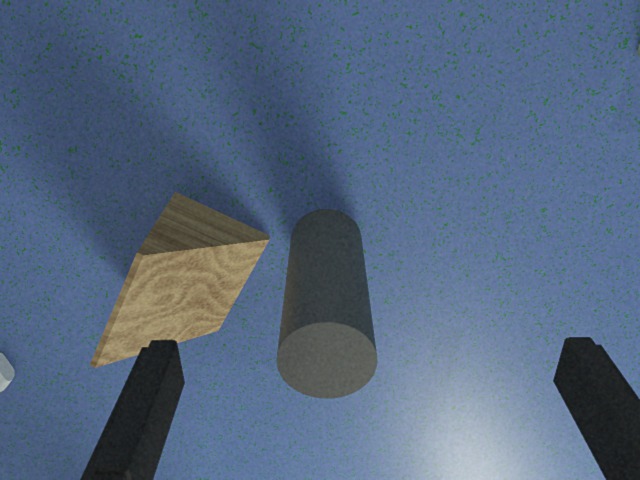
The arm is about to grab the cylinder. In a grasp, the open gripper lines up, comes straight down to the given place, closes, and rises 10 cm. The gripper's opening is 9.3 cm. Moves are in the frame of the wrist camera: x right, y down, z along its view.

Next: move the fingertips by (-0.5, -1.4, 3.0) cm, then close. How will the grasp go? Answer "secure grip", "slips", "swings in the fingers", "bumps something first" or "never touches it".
secure grip
